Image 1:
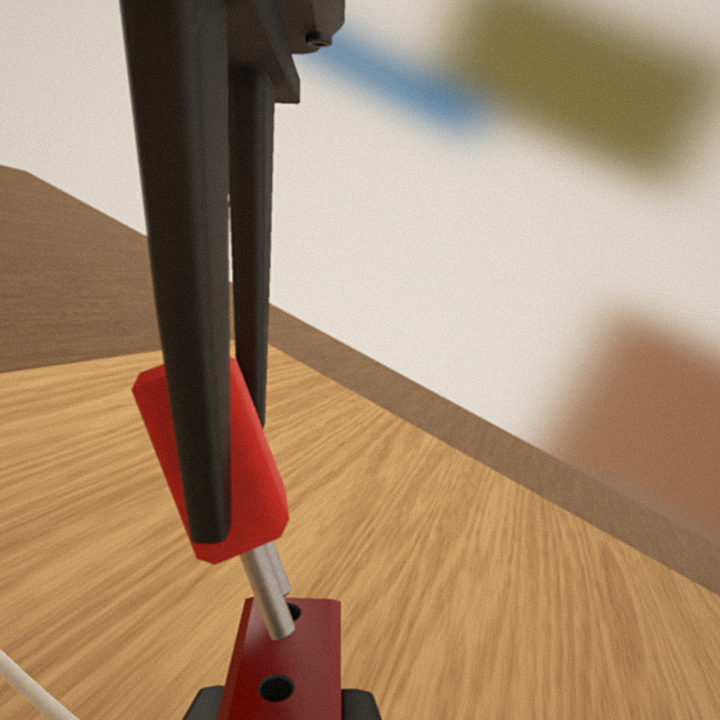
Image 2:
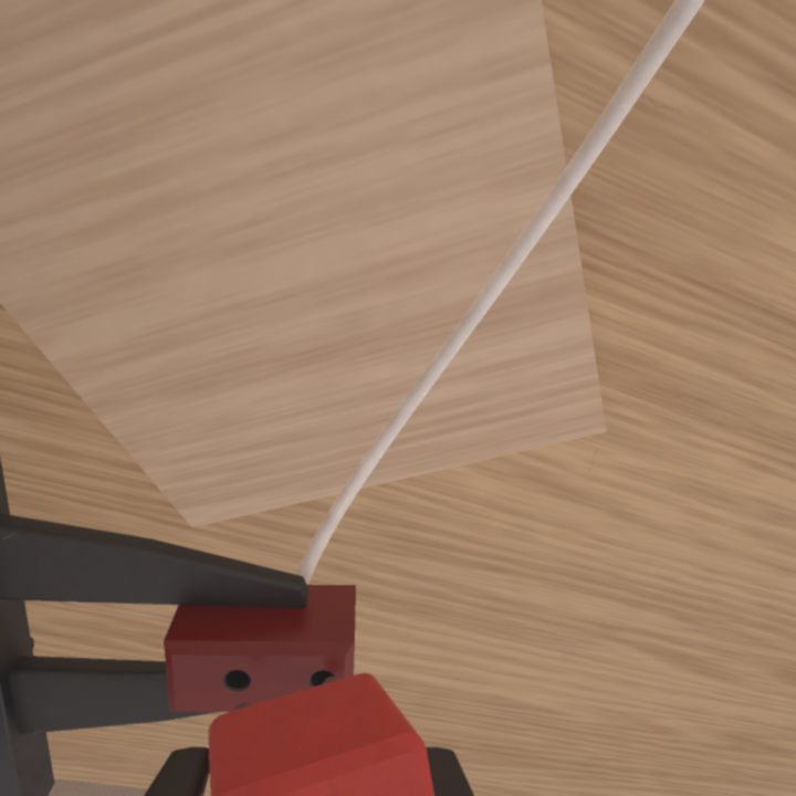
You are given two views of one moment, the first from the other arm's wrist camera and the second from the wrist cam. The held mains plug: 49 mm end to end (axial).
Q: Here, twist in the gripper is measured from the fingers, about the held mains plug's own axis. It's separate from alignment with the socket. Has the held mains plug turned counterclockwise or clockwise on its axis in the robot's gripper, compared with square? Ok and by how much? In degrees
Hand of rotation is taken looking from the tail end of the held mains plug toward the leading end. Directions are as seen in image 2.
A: counterclockwise, 12°
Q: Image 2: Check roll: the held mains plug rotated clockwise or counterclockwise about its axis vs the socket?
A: counterclockwise
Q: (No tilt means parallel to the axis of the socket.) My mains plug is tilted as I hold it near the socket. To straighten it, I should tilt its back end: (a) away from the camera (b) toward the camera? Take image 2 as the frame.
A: a
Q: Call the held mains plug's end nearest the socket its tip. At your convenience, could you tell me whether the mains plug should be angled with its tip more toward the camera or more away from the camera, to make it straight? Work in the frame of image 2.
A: Toward
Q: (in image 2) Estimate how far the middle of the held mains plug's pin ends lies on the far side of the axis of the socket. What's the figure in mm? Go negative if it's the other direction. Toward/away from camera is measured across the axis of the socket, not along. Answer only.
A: -0.4
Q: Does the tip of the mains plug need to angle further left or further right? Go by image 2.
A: Further right
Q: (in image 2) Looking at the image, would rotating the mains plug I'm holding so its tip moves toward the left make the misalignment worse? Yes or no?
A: Yes
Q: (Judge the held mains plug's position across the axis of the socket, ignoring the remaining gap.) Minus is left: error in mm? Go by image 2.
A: 2.3 mm
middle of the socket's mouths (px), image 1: [281, 647]
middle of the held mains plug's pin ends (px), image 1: [282, 613]
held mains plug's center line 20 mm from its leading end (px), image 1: [243, 511]
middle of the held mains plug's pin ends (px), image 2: [288, 698]
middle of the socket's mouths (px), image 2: [280, 680]
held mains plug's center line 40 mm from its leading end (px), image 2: [320, 789]
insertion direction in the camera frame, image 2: [-0.05, -0.34, 0.94]
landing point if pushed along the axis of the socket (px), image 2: [290, 680]
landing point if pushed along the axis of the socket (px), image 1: [282, 638]
